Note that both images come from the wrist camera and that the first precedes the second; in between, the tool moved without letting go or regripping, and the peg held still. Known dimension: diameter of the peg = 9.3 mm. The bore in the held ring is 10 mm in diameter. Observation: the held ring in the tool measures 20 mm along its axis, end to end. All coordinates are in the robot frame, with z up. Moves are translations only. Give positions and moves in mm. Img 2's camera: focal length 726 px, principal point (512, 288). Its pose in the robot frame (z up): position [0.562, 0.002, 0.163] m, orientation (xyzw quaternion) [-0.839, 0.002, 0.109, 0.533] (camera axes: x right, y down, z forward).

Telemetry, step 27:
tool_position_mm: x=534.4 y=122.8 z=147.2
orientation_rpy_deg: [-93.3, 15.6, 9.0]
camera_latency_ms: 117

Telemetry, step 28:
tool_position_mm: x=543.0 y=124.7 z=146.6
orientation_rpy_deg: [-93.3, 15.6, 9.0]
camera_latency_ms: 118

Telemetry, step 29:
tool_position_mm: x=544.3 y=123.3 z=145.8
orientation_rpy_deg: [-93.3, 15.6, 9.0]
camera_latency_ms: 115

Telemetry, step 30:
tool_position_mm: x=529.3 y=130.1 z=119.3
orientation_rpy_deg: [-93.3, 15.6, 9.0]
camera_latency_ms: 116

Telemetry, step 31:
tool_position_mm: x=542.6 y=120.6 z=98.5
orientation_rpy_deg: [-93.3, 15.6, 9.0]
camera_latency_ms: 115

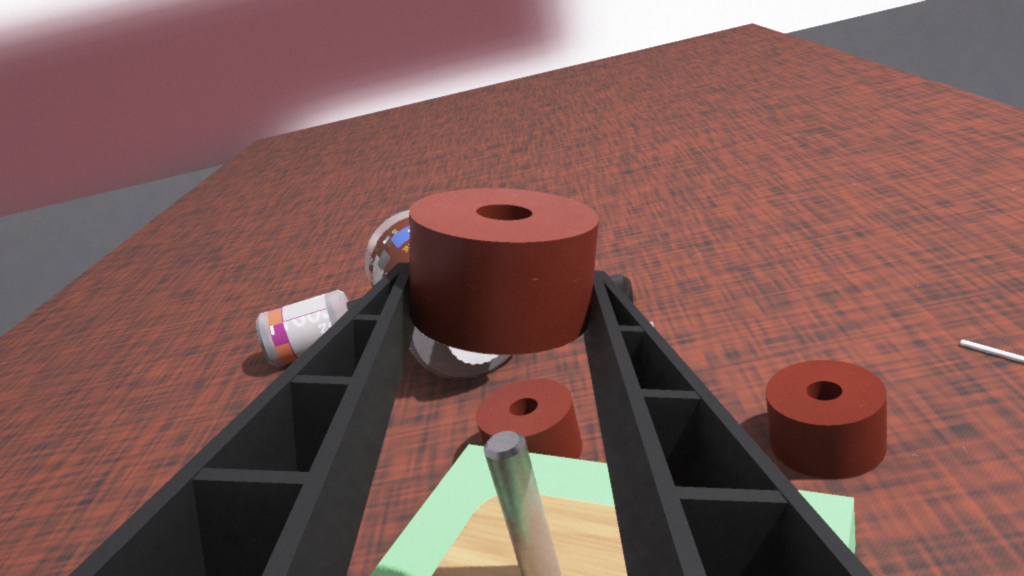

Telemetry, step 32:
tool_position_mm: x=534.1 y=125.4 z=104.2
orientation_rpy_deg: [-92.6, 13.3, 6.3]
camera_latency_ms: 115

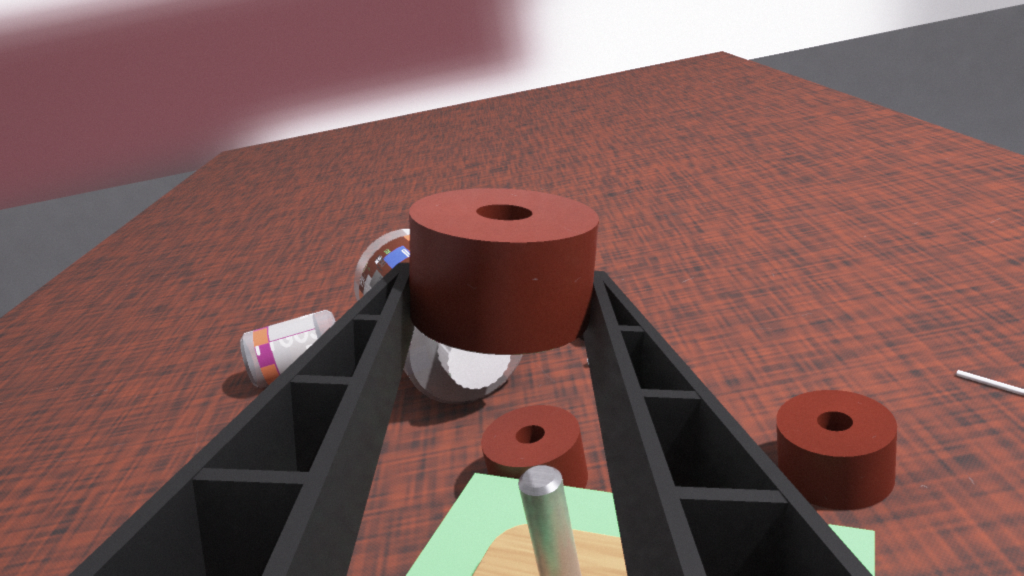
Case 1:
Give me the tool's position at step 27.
x=534.4 y=122.8 z=147.2

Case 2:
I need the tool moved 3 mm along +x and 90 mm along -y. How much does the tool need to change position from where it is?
x=3.0 y=-90.0 z=0.0

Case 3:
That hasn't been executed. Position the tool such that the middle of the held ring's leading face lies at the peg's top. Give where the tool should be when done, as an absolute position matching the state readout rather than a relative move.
x=534.8 y=125.7 z=65.7

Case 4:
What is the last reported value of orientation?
[-92.6, 13.3, 6.3]
